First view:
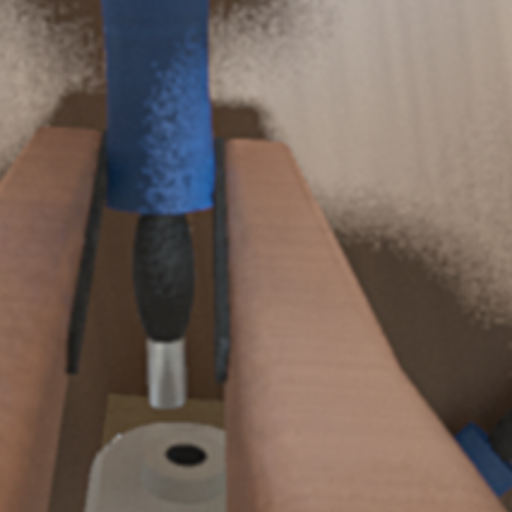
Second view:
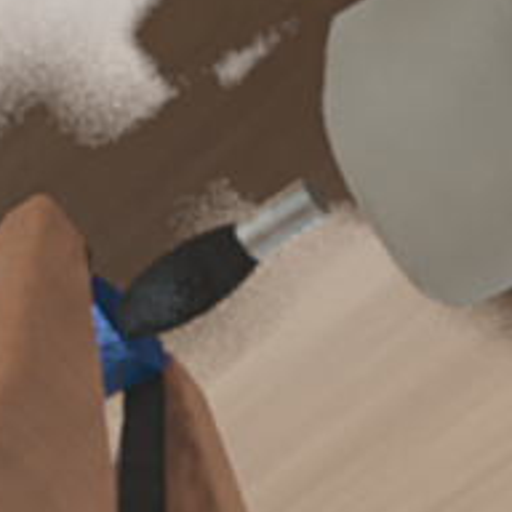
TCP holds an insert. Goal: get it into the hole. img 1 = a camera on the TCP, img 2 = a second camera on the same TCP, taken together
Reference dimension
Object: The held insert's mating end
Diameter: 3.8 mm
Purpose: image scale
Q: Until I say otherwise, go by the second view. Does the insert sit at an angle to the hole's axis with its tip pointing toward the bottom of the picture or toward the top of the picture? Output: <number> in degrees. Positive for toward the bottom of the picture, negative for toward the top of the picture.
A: -5

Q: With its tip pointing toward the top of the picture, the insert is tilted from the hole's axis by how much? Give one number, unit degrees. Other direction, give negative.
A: 5

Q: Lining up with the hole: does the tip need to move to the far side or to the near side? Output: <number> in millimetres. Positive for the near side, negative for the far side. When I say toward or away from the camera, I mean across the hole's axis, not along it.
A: 2

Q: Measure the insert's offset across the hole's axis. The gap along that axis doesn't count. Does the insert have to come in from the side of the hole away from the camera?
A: Yes

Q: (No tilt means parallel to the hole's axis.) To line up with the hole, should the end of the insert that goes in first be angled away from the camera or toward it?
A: away

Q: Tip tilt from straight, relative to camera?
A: 2° toward the camera.
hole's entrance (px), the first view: [186, 455]
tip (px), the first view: [167, 399]
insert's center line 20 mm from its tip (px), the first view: [162, 212]
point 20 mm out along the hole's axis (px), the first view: [200, 268]
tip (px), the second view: [316, 196]
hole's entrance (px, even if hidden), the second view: [356, 153]
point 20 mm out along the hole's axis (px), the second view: [152, 263]
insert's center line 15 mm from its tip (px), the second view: [178, 287]
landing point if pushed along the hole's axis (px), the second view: [370, 167]
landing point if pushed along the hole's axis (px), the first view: [164, 446]

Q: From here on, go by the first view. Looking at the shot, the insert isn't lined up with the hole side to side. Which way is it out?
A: Left

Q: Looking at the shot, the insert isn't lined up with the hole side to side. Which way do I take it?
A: Right
